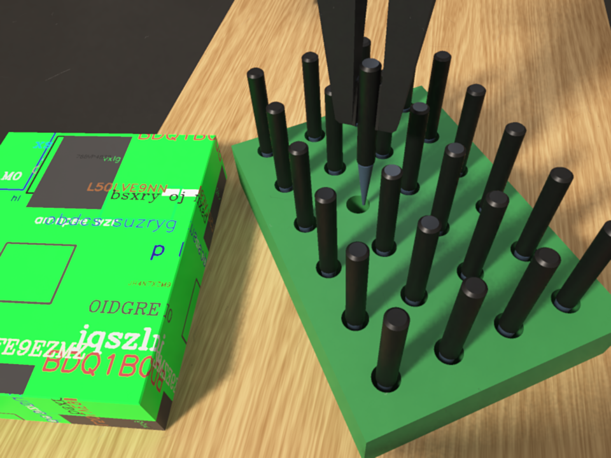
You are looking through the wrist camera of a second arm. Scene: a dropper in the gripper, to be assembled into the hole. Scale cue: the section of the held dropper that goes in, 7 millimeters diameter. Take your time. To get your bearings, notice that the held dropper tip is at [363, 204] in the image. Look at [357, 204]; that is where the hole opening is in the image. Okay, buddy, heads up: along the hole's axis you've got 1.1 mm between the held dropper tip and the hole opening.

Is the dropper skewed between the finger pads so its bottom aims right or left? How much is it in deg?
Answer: 0°
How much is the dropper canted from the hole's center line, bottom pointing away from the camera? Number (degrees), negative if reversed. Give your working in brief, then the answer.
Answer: If it were straight, the dropper would be seen about 40° from end-on
It's seen about 40° from end-on
Its top leans 40 - 40 = 0°
Answer: 0
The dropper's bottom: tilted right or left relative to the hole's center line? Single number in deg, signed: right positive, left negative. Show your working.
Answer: Bottom at [363, 204]
50 mm back along its center line: [367, 121]
If it were straight, that would be at [367, 121]
The difference has a component of 0.0 px left
At about 2.6 px/mm, that's 0.0 / 2.6 = 0.0 mm
Its top leans asin(0.0 / 50) = 0° that way
Answer: 0
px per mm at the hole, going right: 2.1
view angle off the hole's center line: 40°
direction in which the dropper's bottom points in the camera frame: [0.06, 0.61, 0.79]
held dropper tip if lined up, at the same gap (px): [358, 202]
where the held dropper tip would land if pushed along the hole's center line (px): [363, 205]
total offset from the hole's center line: 2.8 mm
